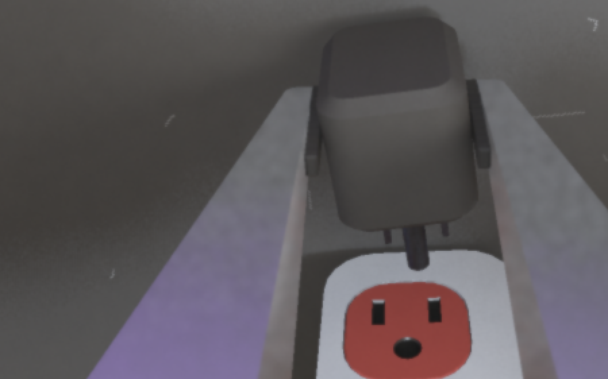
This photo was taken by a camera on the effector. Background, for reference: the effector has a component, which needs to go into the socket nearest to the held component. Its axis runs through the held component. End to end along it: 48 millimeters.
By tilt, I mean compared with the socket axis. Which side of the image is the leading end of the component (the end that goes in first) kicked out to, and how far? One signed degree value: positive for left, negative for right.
-5°
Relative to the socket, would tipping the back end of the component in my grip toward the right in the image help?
Yes
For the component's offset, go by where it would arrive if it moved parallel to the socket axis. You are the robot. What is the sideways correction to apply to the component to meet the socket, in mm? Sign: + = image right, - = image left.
-3.0 mm
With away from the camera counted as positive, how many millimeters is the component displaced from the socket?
6.5 mm
